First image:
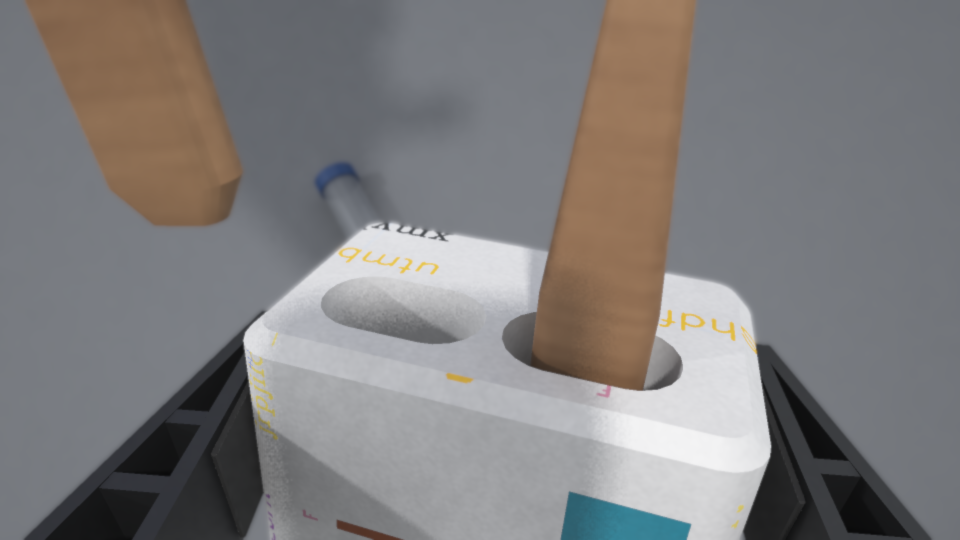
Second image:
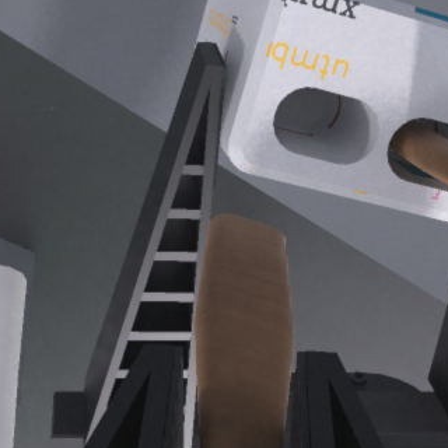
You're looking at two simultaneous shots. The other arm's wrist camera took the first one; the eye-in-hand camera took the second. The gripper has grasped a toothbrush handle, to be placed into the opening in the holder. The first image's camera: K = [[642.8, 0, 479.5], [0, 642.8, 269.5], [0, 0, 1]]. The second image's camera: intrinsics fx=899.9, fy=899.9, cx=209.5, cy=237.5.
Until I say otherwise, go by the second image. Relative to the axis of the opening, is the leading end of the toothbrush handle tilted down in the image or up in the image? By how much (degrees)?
1° up

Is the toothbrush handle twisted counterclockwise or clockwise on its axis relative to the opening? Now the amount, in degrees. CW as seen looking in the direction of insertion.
1° clockwise

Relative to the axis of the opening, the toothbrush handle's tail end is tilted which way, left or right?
left

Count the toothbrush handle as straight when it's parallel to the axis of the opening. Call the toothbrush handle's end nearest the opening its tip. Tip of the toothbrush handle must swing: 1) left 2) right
1

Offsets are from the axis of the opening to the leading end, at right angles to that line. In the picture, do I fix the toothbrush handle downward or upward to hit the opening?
Fix it upward in the picture.

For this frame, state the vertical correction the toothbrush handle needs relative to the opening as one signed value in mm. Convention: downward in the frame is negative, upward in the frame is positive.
+13.7 mm
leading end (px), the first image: x=191, y=218
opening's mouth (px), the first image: x=403, y=307
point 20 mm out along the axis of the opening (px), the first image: x=404, y=154
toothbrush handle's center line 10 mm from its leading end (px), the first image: x=150, y=114
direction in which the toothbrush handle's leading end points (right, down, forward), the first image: [0.14, 0.87, 0.48]
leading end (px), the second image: x=247, y=227
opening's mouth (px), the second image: x=326, y=126
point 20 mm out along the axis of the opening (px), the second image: x=358, y=151
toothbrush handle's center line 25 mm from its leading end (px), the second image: x=245, y=284
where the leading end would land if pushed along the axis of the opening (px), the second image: x=230, y=199
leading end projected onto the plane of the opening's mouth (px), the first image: x=214, y=364

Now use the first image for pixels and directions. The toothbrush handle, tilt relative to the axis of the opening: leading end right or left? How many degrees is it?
11° right

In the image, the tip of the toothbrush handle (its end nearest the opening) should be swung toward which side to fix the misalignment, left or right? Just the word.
left
